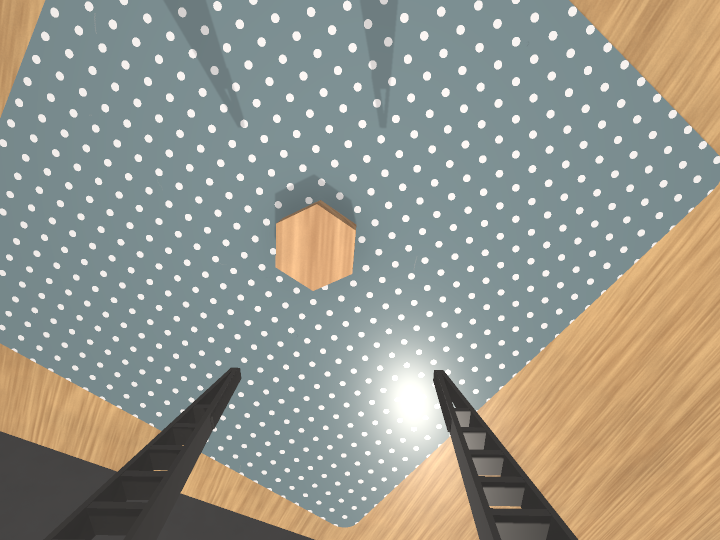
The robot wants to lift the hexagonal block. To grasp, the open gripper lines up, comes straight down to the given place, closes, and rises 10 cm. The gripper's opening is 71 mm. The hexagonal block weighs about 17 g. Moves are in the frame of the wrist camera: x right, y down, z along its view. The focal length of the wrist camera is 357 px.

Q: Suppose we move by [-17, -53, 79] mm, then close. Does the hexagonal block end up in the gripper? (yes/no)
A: yes

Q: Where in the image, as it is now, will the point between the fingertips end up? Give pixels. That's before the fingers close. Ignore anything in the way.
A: [316, 245]

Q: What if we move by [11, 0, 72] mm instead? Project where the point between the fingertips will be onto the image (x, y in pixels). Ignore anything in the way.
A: [364, 337]

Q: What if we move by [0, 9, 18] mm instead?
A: [340, 382]

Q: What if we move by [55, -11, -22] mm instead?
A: [510, 359]

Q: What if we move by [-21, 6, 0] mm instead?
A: [279, 390]

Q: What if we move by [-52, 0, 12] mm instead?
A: [209, 365]

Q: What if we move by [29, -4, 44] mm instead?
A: [400, 338]

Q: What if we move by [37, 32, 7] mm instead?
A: [432, 450]
